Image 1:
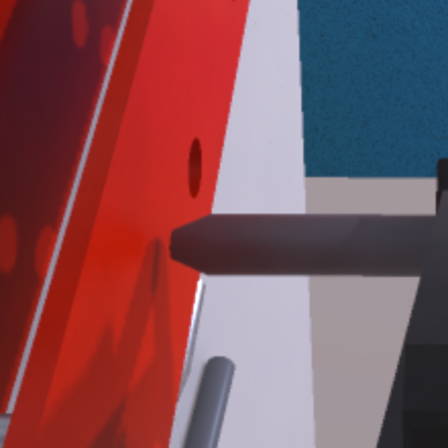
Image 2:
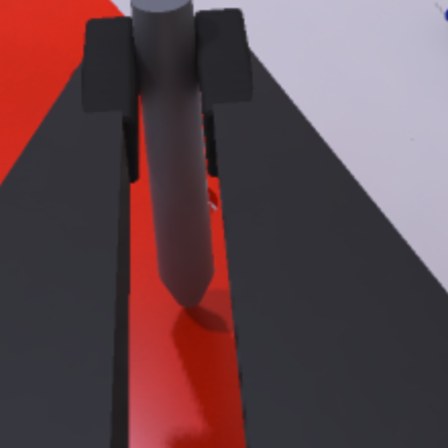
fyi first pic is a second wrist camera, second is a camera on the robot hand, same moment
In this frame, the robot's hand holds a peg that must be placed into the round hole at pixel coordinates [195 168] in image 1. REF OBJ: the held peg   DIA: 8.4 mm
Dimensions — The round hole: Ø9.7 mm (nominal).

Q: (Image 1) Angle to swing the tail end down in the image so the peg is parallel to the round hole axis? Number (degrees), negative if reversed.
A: 0
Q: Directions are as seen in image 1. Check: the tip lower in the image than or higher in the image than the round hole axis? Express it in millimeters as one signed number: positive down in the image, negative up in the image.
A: 11.1
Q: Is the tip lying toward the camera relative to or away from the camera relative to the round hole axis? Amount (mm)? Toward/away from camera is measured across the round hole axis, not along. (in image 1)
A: 20.6 mm toward
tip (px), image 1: (173, 244)
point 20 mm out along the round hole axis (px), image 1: (320, 168)
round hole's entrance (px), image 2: (190, 202)
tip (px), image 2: (188, 297)
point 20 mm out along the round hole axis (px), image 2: (181, 104)
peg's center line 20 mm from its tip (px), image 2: (178, 189)
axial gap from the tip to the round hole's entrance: 2.1 mm
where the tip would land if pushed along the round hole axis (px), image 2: (189, 307)
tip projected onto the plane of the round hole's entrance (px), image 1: (158, 244)
